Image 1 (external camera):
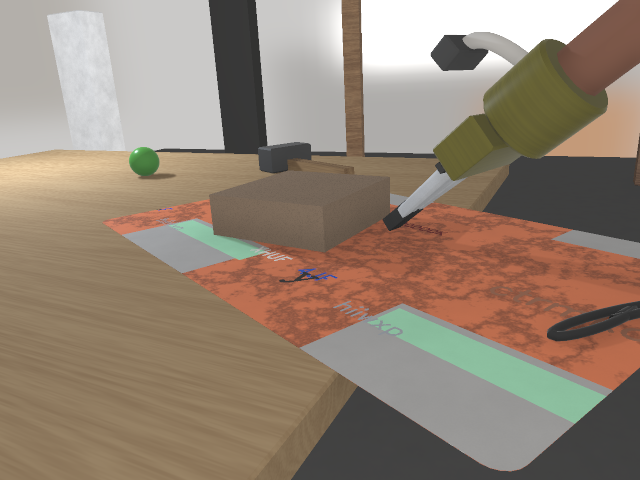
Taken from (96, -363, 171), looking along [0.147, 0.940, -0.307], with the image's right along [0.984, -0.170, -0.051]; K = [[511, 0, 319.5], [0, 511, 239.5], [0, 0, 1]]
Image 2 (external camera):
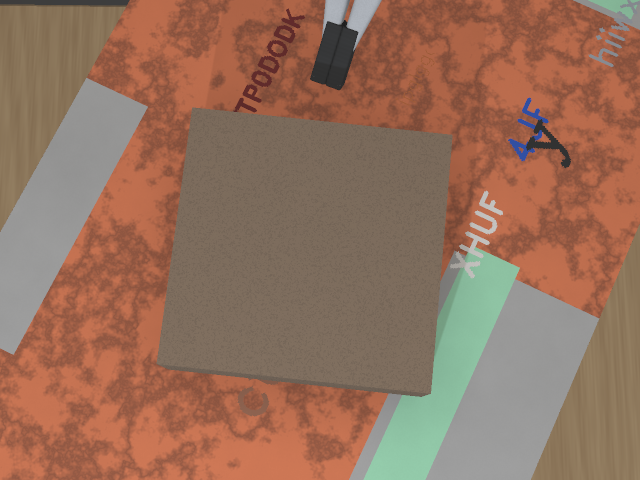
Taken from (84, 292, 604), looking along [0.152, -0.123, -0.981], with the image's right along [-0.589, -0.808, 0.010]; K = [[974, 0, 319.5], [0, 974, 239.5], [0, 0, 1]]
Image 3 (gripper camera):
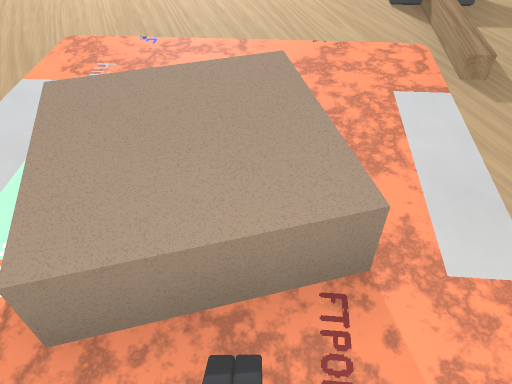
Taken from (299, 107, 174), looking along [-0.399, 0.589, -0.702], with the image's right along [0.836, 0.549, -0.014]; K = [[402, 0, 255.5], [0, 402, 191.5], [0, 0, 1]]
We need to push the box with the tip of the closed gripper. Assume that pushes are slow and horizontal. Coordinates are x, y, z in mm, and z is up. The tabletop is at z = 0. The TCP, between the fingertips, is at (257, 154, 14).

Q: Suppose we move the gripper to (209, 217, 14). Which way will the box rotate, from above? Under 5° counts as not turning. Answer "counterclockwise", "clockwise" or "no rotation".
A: counterclockwise
